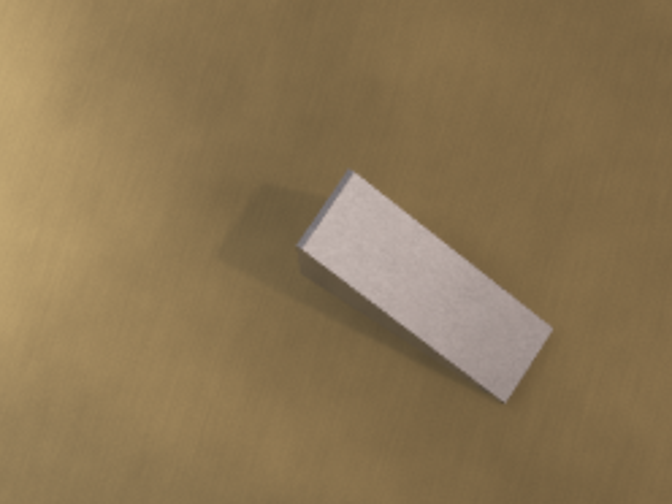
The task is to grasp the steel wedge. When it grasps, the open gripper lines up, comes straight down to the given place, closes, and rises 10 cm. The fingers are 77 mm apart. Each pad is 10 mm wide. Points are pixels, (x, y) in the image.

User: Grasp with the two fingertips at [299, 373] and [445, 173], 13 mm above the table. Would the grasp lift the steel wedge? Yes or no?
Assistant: Yes
